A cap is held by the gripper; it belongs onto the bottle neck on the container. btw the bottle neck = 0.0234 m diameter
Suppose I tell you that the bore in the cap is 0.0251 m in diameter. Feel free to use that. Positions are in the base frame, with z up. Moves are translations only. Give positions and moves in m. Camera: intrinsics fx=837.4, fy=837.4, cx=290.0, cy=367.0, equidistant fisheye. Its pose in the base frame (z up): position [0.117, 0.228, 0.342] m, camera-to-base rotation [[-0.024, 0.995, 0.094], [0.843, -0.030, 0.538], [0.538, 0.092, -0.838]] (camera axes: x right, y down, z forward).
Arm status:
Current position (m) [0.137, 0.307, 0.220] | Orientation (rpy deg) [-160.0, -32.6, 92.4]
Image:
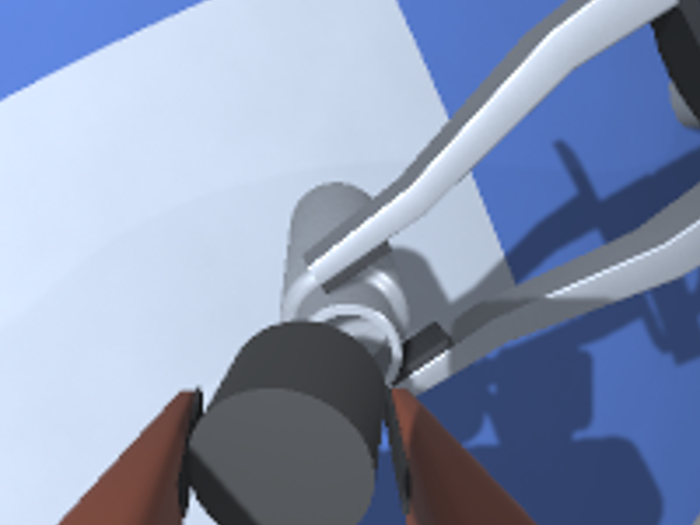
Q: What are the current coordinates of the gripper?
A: [0.137, 0.307, 0.220]
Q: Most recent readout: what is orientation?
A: [-160.0, -32.6, 92.4]
